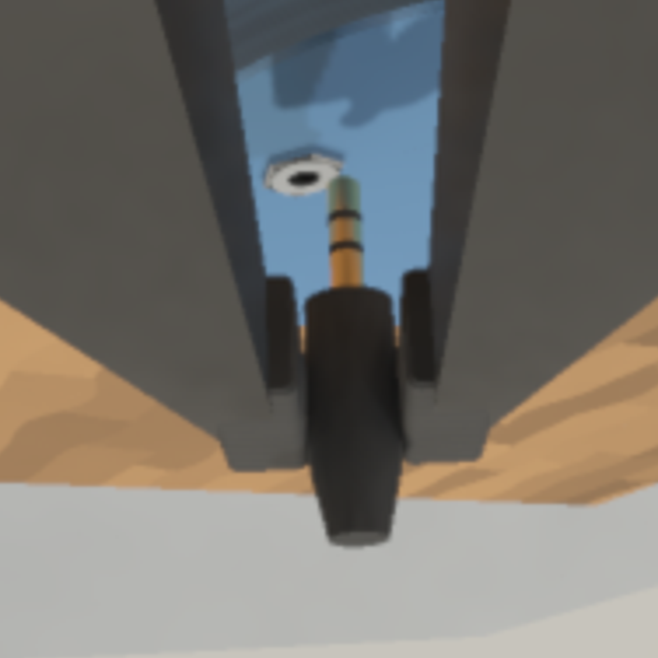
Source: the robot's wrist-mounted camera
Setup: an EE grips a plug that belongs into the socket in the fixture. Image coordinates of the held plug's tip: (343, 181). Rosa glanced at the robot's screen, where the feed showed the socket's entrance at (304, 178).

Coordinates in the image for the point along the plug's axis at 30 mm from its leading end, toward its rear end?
(355, 455)

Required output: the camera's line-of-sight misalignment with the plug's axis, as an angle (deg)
61°

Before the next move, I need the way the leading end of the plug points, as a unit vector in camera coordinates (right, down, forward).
[-0.05, -0.95, 0.30]

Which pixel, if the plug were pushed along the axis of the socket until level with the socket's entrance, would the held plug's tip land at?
(337, 144)

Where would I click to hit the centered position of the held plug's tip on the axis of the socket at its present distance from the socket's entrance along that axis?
(309, 213)

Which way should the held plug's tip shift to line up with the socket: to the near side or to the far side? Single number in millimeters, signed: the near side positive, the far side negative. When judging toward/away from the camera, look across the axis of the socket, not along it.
-6.3

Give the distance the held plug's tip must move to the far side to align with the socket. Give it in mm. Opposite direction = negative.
6.3

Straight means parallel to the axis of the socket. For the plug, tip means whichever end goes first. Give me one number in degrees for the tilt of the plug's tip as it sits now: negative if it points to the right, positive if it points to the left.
-6°

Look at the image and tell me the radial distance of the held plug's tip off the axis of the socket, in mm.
7.5 mm
